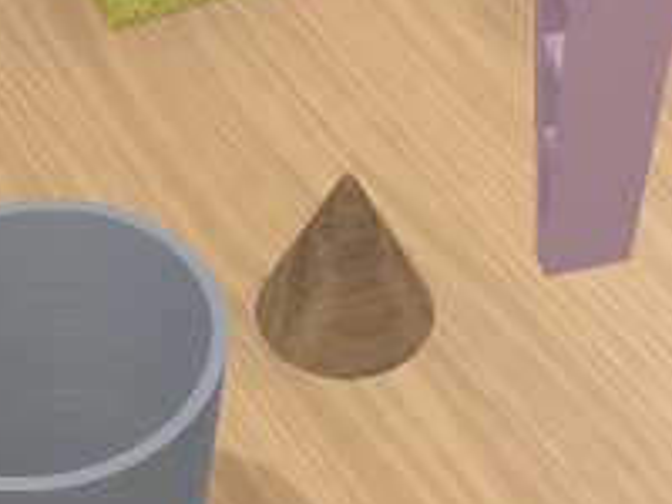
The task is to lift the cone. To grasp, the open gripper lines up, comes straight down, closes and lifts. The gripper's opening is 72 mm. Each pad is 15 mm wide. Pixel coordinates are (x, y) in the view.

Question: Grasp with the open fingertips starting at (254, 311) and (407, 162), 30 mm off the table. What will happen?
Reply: It's held firmly, and lifts cleanly.
